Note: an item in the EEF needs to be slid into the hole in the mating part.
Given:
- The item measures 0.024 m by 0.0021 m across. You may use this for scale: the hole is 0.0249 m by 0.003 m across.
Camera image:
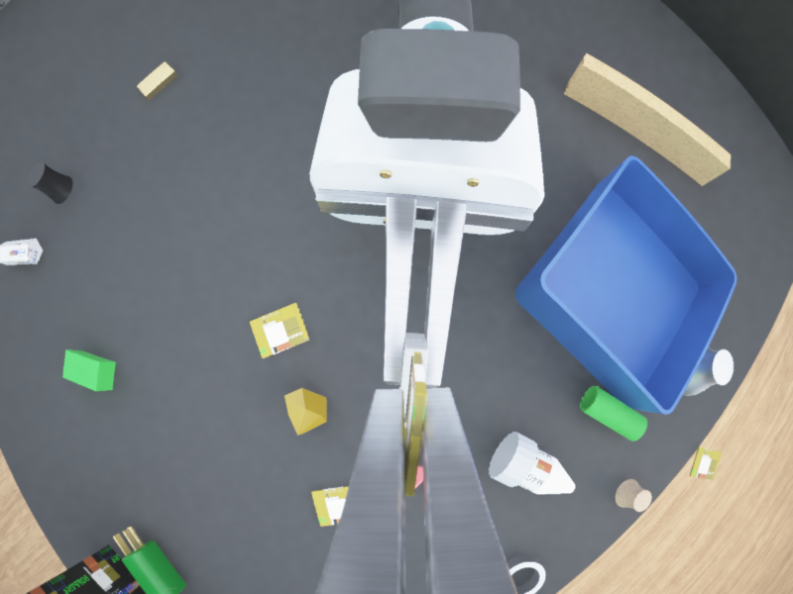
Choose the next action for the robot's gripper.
Shift the item 9 mm away from the camera. Then slide it straight in.
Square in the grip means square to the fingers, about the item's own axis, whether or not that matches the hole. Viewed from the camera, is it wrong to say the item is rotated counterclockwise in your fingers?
Yes
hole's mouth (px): (412,390)
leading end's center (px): (413,393)
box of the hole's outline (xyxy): [404, 356, 420, 423]
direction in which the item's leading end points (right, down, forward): [0.03, -0.11, 0.99]
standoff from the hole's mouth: 26 mm
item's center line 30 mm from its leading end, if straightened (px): (414,444)
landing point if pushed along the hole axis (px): (412,366)
